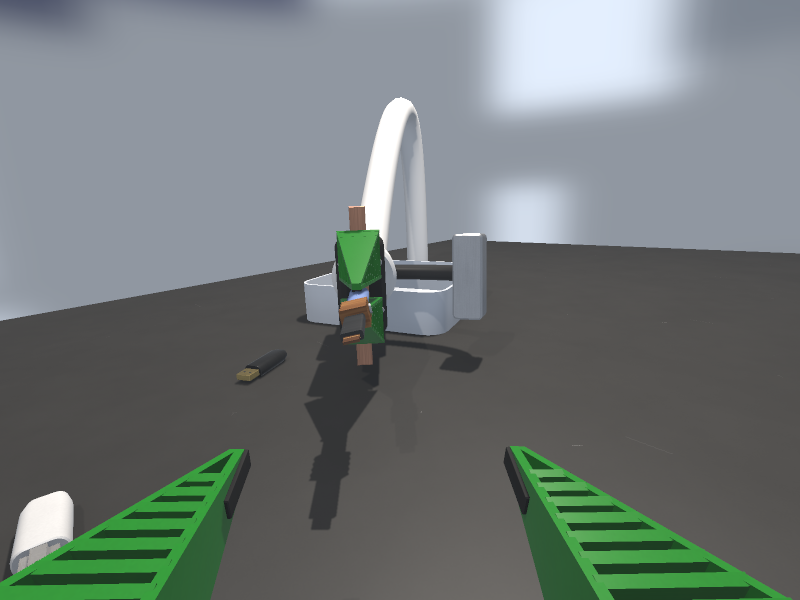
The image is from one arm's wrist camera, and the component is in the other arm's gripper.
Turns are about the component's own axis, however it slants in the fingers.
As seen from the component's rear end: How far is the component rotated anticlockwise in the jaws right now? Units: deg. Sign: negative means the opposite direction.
-10.6

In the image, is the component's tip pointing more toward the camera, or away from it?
toward

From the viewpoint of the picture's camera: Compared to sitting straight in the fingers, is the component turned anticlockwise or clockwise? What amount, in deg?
anticlockwise, 10.6°

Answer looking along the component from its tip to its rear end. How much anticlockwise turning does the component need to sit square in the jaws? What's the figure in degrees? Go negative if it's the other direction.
-10.6
